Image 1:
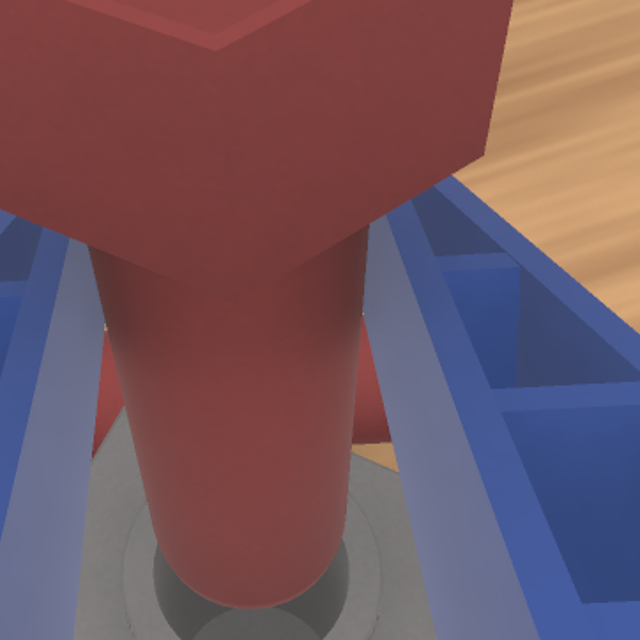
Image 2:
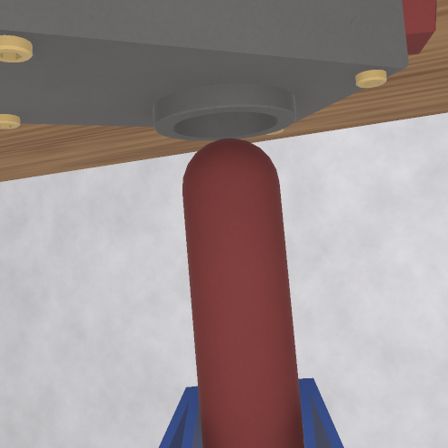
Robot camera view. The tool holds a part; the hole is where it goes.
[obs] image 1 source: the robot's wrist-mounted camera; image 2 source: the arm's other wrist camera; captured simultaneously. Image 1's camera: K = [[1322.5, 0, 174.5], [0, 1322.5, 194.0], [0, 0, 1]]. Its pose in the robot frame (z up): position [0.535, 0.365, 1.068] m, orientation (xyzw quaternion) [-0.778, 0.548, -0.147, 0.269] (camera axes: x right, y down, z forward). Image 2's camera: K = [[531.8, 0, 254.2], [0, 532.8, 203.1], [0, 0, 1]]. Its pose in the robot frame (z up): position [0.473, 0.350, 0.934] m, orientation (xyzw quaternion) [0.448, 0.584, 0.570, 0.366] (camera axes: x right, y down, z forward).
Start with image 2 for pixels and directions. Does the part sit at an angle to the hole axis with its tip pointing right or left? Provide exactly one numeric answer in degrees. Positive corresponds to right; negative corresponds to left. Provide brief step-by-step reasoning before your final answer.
Tip at [227, 140]
50 mm back along its center line: [245, 354]
If it were straight, that would be at [244, 354]
The difference has a component of 1.7 px right
At about 4.36 px/mm, that's 1.7 / 4.36 = 0.4 mm
Its back end leans asin(0.4 / 50) = 0° that way
Final answer: 0

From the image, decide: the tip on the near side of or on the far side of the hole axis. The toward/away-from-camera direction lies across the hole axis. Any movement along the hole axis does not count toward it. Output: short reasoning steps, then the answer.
Image 2: tip at [227, 140], hole at [225, 125]
Image 1: tip at [250, 542], hole at [250, 569]
Let g be the gap along the axis, d the offset away from image 2's camera, and s the offset to the right in image 2
s ≈ 0.0 mm
In image 2 it looks 3.4 mm out along the axis: 0.97 g + 0.23 d = 3.4
In image 1 it looks 3.1 mm out along the axis: 0.34 g + 0.94 d + 0.08 s = 3.1
Solving: g = 3.0 mm, d = 2.2 mm
Final answer: far side
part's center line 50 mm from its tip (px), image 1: [236, 348]
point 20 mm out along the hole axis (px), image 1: [247, 507]
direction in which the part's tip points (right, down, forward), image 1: [0.07, 0.58, 0.81]
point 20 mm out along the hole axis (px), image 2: [232, 211]
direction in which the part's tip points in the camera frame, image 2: [-0.09, -0.99, 0.08]
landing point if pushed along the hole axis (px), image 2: [226, 128]
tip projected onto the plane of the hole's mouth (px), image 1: [251, 551]

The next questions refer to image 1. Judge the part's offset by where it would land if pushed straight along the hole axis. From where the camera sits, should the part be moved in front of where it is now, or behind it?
in front

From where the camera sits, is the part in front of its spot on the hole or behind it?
behind

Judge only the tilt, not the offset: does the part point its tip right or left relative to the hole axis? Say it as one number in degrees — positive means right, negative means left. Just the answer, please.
0
